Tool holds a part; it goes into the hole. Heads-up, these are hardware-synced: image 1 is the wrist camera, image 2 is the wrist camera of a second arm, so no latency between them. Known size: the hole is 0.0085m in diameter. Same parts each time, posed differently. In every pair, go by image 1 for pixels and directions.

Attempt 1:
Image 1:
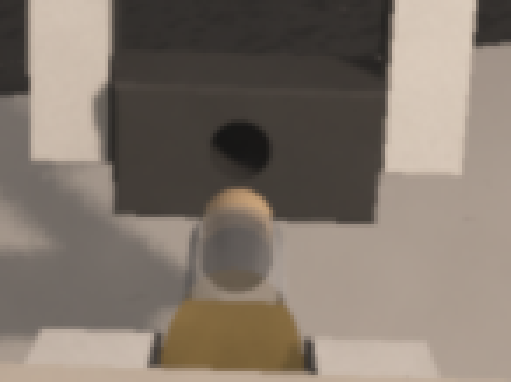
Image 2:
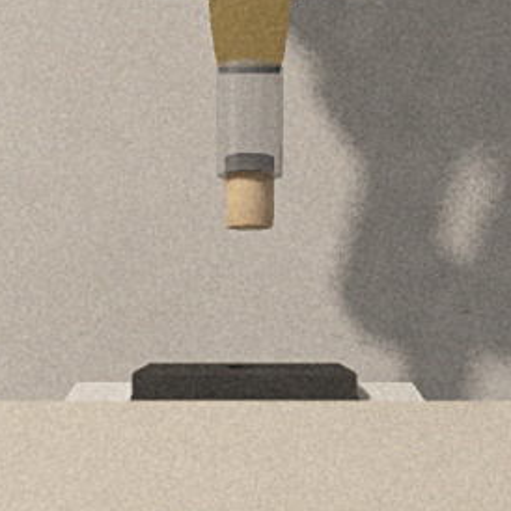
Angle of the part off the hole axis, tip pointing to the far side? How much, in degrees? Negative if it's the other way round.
0

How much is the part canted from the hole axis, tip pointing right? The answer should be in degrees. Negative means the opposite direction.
0
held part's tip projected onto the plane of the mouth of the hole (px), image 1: (240, 150)
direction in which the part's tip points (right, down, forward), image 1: [0.02, -0.49, 0.87]
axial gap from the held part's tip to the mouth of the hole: 23.6 mm

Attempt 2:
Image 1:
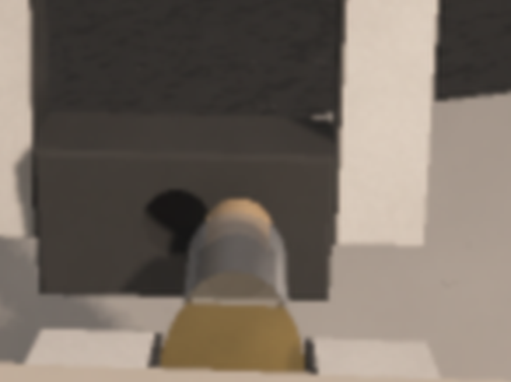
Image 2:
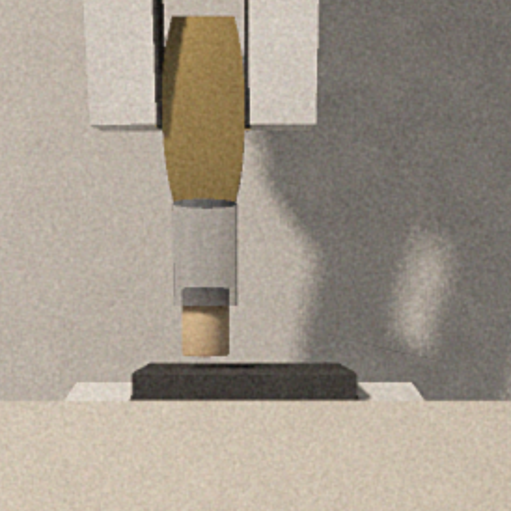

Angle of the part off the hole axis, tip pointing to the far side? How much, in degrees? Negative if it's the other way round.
0

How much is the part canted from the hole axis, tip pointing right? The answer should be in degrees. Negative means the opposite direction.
0
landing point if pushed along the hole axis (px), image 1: (238, 223)
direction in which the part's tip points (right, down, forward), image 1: [0.02, -0.46, 0.89]
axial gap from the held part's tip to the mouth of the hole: 2.0 mm

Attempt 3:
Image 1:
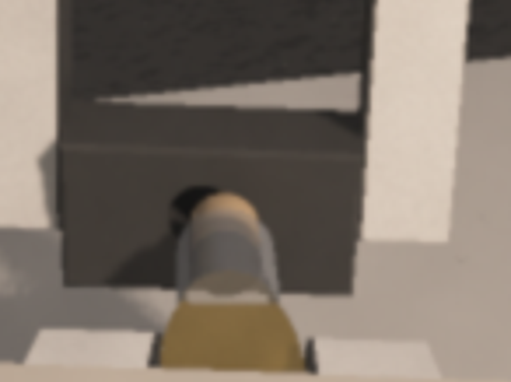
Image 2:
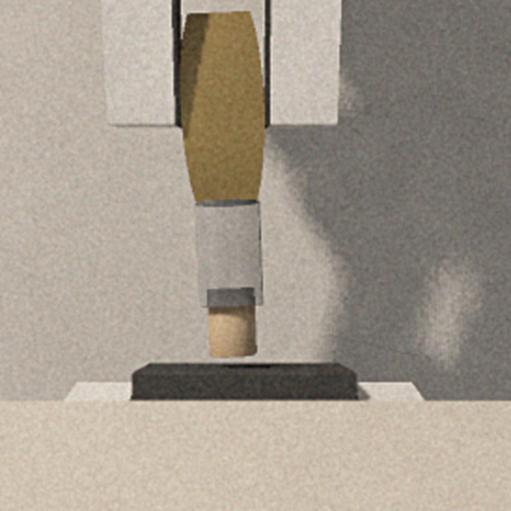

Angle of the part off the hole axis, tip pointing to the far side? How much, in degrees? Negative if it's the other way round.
2

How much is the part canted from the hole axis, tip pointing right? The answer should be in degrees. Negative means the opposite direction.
-2
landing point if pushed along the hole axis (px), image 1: (224, 218)
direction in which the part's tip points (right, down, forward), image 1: [-0.02, -0.47, 0.88]
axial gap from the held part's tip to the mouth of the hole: 2.0 mm

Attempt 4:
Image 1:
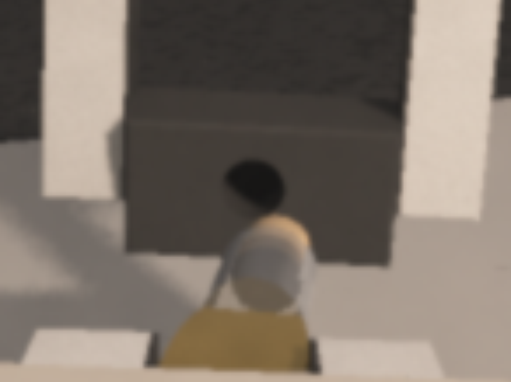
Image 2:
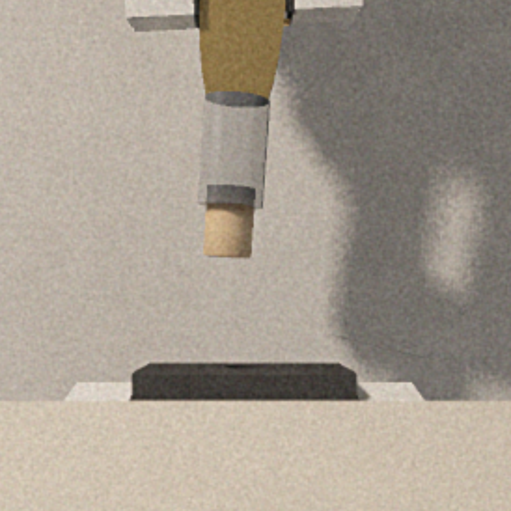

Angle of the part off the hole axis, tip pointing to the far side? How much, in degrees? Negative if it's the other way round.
3

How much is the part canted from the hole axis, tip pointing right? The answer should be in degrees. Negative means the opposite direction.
4
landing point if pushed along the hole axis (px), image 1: (281, 194)
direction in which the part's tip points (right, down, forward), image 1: [0.14, -0.40, 0.90]
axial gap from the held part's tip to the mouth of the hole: 18.8 mm
